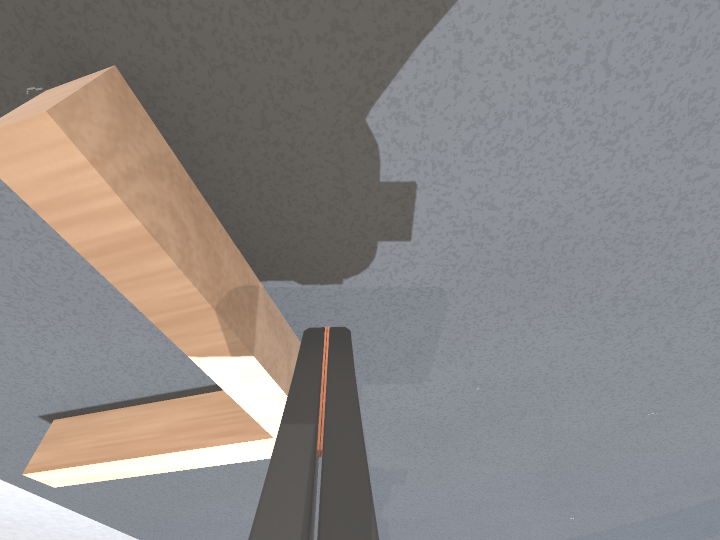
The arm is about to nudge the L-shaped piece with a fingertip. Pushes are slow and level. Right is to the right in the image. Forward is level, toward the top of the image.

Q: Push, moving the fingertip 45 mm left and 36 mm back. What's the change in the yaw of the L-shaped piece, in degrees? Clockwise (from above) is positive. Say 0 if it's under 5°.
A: 0

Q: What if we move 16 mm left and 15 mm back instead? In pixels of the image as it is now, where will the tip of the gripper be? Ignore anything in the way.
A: (284, 357)

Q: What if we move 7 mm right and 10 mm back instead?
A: (351, 348)
